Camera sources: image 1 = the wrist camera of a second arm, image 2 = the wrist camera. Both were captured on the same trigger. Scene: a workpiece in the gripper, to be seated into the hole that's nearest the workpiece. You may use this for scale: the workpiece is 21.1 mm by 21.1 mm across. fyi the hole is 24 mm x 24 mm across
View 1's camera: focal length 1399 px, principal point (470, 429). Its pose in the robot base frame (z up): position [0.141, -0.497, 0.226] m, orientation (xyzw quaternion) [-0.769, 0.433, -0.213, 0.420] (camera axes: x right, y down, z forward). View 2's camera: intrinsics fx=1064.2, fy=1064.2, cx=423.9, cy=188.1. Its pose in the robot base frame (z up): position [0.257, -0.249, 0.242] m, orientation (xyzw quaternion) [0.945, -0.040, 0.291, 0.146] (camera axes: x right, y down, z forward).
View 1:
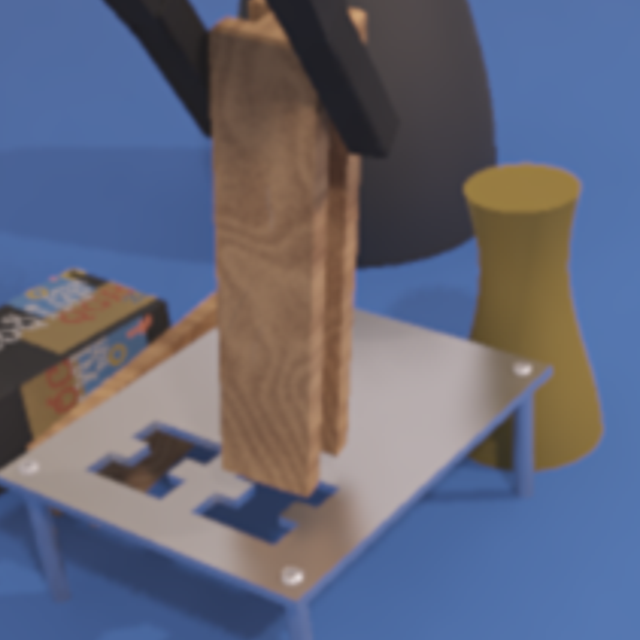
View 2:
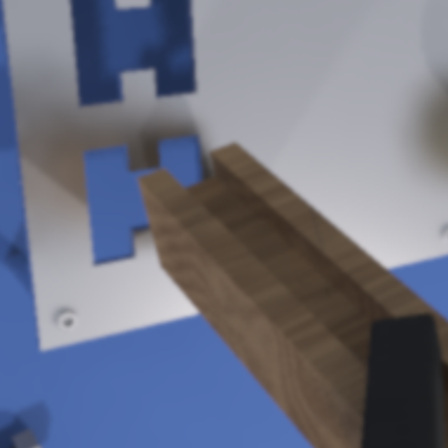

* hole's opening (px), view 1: (266, 499)
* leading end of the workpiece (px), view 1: (285, 458)
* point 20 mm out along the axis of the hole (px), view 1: (255, 425)
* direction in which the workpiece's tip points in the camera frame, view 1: [-0.09, 0.78, 0.62]
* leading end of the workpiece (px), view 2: (196, 202)
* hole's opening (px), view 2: (147, 199)
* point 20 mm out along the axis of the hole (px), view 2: (184, 227)
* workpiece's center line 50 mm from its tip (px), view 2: (313, 320)
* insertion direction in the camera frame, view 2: [-0.56, -0.25, 0.79]
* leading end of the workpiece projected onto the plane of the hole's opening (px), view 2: (183, 194)
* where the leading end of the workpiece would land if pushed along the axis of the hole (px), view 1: (288, 482)
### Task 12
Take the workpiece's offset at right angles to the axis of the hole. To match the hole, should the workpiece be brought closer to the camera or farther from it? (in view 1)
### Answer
Closer
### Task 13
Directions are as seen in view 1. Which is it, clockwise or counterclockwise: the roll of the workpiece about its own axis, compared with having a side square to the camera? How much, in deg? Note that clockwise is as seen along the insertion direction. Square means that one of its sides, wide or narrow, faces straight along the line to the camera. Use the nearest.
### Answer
clockwise, 26 degrees
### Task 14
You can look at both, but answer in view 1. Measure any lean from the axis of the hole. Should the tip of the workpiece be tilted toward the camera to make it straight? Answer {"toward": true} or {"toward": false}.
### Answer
{"toward": true}
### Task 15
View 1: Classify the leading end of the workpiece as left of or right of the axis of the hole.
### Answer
right
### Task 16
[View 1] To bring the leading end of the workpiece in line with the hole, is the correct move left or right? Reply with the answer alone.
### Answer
left
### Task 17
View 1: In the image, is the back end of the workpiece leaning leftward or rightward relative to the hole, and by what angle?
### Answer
Rightward, 6°
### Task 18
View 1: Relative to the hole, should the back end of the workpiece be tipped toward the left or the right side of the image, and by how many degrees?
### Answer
Toward the left side, 6 degrees
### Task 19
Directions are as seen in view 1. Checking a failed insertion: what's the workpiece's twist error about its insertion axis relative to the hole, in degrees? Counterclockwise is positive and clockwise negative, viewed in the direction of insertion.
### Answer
12°
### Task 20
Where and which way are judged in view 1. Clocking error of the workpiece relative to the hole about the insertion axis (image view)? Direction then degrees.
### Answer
CCW 12 deg
